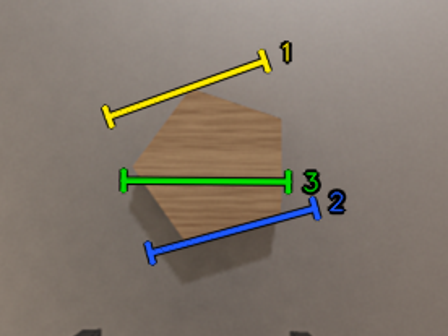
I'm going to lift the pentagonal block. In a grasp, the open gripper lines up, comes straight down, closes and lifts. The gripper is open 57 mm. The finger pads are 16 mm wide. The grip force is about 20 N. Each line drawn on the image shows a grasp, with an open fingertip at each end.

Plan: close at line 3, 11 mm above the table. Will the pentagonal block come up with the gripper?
Yes.
